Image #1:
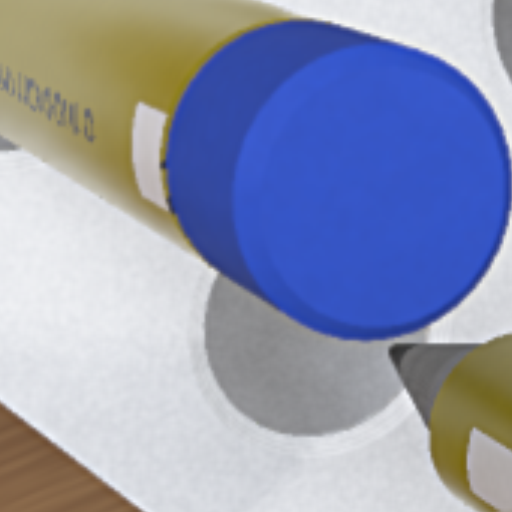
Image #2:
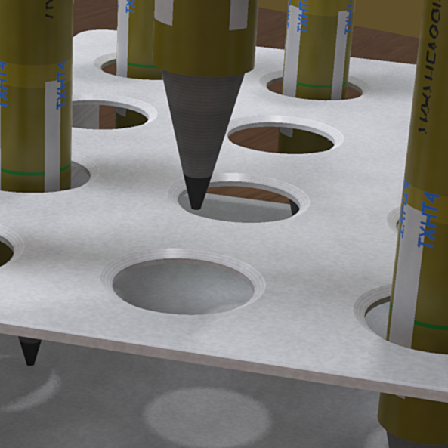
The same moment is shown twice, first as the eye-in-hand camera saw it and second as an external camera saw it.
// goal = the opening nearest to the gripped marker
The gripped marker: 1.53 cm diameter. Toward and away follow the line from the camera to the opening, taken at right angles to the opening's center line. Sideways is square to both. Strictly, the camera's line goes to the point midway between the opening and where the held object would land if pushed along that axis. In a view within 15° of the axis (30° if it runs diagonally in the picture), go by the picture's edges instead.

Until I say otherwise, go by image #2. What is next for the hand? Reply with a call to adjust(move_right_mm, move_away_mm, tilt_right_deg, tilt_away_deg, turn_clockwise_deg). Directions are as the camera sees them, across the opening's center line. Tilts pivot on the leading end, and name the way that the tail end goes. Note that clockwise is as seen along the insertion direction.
adjust(-1.4, -1.1, 0, 0, 0)
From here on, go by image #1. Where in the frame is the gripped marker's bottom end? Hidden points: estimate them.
[395, 351]
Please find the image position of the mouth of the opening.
[326, 324]
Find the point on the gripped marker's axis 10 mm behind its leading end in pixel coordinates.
[444, 381]
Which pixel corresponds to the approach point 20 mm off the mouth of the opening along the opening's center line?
[417, 380]
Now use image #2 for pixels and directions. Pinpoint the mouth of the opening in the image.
[183, 279]
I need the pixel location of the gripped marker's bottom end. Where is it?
[195, 208]
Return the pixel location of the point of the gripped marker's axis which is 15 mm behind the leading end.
[200, 115]
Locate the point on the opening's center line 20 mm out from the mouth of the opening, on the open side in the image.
[189, 159]
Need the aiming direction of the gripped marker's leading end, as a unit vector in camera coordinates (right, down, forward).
[-0.06, 0.91, 0.40]
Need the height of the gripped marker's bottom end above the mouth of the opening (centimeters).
1.17
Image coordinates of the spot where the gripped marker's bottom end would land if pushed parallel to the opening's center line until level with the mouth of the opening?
[192, 277]
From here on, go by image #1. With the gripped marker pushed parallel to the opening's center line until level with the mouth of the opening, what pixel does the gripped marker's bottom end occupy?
[343, 320]
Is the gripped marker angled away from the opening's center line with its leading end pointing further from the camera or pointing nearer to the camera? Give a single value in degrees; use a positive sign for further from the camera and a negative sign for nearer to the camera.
0
